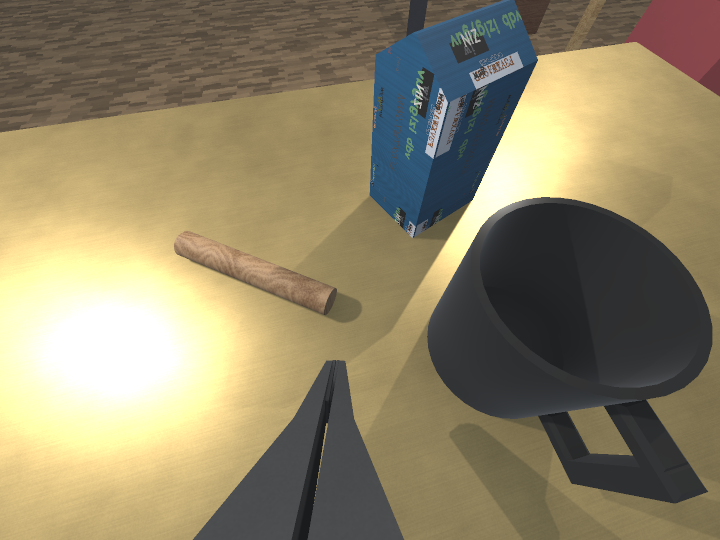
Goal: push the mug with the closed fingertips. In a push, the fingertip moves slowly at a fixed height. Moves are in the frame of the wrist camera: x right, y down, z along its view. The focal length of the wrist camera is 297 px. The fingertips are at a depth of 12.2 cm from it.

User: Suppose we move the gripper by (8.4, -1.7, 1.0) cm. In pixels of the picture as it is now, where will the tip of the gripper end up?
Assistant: (527, 324)

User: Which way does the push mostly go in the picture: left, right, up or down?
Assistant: right

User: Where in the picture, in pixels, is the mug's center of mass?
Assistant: (527, 335)

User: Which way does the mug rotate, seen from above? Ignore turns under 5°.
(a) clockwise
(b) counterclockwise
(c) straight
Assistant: c

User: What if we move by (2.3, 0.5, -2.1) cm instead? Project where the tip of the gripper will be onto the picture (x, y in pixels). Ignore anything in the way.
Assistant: (398, 404)

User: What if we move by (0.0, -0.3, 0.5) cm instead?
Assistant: (337, 358)

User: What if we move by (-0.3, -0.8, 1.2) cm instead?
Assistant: (331, 342)

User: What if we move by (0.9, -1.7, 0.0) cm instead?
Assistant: (358, 328)
